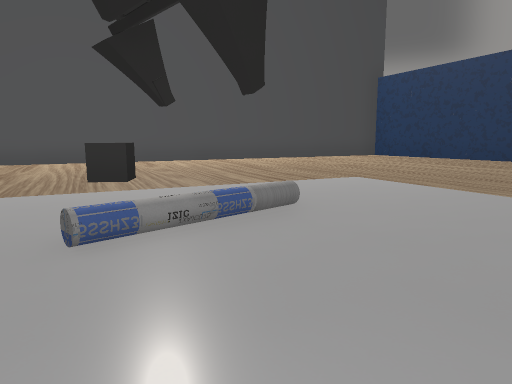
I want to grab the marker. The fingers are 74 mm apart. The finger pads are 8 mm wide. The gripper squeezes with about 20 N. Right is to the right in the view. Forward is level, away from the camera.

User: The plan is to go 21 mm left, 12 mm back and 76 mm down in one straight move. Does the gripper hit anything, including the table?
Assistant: Yes.
